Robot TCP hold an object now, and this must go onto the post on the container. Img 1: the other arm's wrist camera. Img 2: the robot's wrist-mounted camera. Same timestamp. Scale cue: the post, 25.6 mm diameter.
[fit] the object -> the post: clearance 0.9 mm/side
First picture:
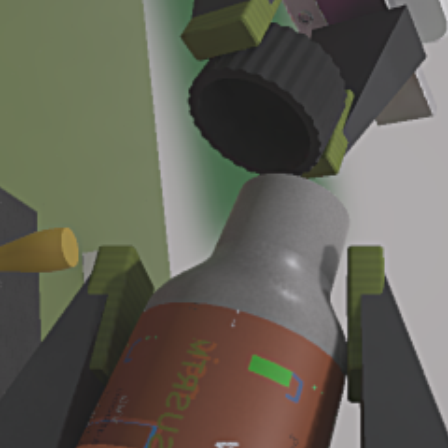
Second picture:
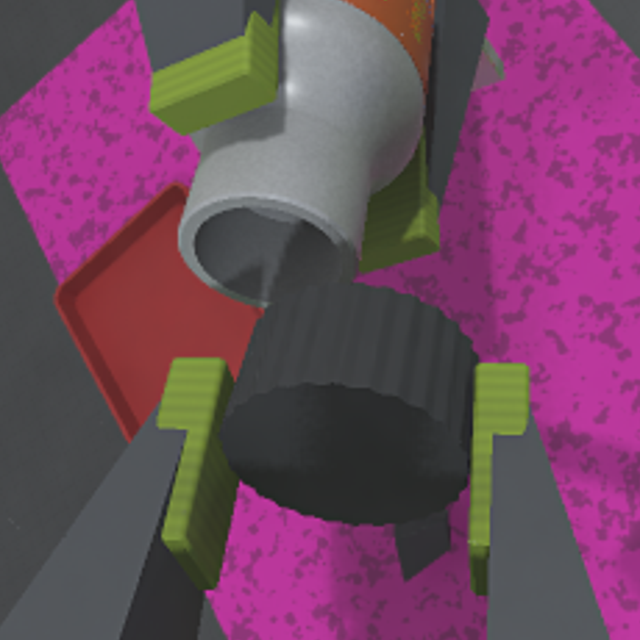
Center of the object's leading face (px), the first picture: (253, 127)
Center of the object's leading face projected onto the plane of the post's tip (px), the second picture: (375, 291)
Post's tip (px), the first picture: (294, 211)
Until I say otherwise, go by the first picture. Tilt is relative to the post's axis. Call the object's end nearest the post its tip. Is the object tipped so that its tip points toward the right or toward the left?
Its tip points toward the left.
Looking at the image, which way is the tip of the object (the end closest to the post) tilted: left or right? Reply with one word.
left
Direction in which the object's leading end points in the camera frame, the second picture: [0.06, -0.75, 0.66]
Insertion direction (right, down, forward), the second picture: [0.01, -0.81, 0.59]
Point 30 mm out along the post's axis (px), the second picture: (229, 438)
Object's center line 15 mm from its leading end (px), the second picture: (348, 450)
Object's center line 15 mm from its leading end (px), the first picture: (279, 86)
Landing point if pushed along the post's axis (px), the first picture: (233, 170)
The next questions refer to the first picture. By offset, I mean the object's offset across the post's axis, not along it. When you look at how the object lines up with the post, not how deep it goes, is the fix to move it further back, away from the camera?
Yes
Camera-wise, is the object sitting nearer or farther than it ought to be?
nearer
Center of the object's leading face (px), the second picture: (366, 363)
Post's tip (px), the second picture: (269, 258)
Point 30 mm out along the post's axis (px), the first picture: (327, 119)
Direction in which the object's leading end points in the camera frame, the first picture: [-0.33, 0.75, -0.56]
